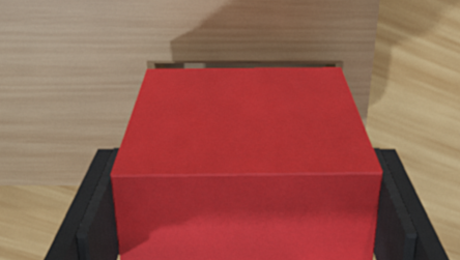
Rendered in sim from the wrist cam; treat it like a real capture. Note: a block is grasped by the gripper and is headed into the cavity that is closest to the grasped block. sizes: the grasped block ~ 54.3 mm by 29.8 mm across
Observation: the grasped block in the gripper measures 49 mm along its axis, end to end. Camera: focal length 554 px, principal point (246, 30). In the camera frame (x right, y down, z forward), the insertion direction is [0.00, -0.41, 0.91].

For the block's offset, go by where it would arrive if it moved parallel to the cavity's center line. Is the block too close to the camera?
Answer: Yes.
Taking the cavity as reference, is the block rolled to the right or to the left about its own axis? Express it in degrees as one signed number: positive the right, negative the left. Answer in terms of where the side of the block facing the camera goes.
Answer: -0.2
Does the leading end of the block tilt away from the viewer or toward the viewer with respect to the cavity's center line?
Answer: away
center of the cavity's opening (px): (245, 110)
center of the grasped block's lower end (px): (244, 113)
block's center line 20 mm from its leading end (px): (245, 154)
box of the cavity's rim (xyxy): [153, 66, 336, 151]
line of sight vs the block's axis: 30.6°
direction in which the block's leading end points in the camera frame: [-0.02, -0.37, 0.93]
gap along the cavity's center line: 13.0 mm
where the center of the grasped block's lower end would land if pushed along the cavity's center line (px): (244, 90)
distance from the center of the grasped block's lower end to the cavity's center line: 7.1 mm
